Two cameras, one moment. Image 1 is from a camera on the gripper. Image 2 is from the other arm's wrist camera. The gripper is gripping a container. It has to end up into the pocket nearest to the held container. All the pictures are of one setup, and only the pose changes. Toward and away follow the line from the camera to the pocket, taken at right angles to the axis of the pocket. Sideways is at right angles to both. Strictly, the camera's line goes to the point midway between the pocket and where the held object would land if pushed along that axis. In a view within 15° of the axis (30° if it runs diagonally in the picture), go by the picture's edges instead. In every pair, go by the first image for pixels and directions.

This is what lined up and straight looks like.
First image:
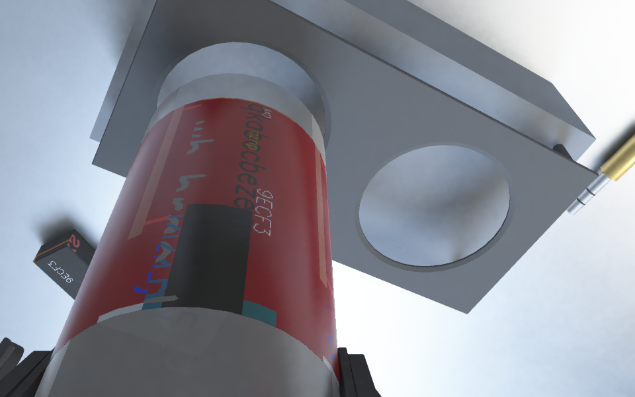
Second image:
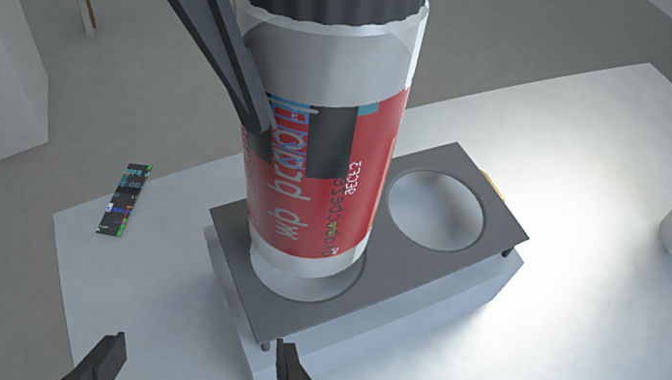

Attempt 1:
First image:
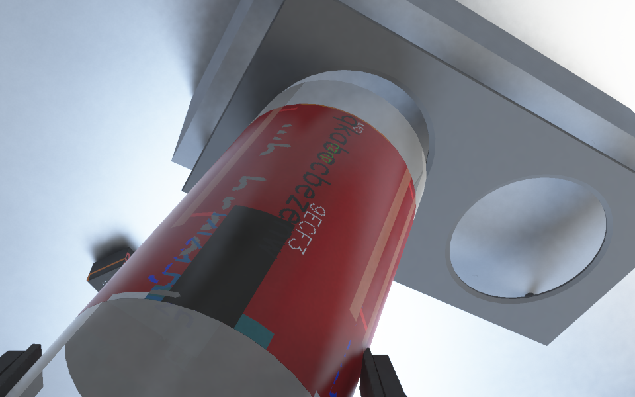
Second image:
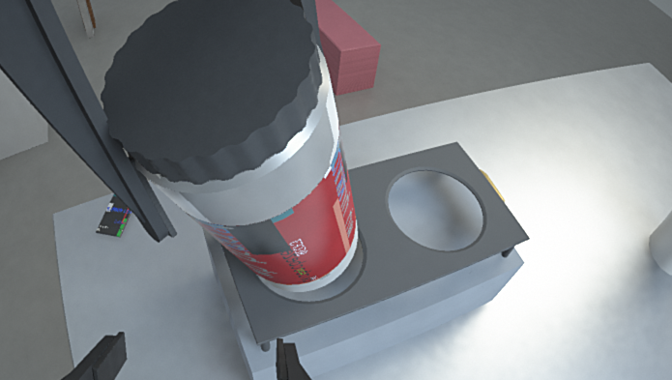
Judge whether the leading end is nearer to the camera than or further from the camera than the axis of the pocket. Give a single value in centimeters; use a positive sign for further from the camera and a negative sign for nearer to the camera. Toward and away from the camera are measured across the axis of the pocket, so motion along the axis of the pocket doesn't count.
-0.37
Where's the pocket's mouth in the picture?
(342, 153)

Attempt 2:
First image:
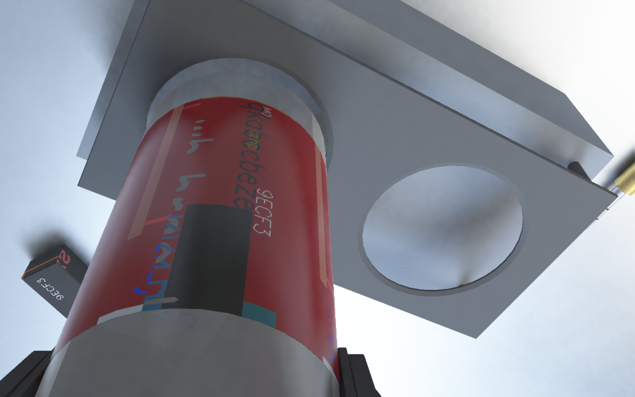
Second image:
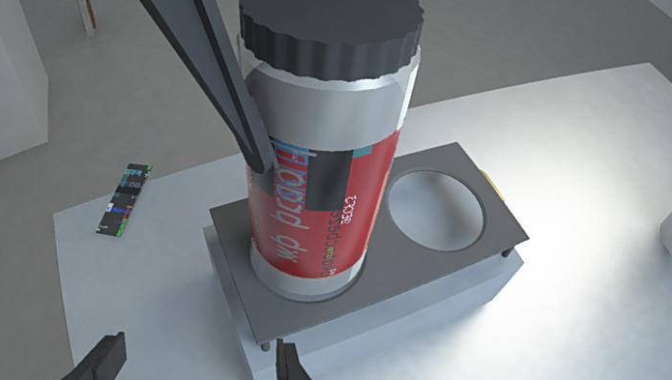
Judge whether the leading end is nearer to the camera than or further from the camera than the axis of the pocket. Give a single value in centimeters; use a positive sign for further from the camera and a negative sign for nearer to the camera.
0.08
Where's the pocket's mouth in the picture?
(237, 144)

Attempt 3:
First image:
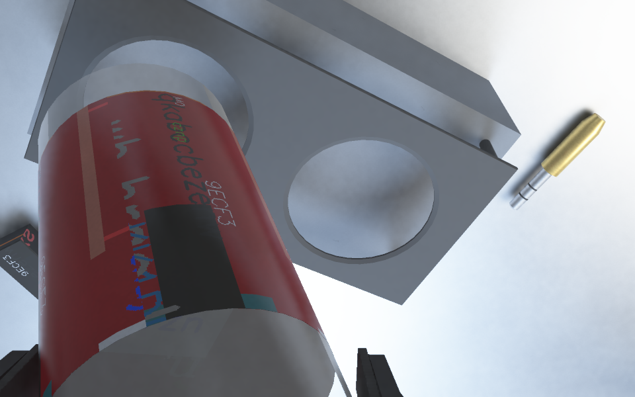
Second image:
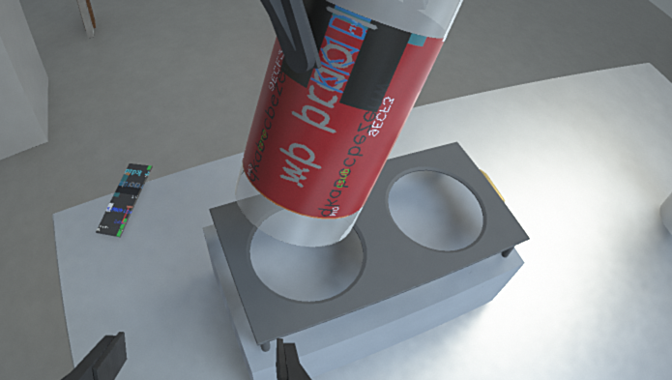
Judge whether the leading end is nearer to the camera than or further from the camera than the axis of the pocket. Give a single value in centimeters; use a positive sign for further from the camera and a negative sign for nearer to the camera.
-0.70
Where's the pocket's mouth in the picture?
(166, 119)
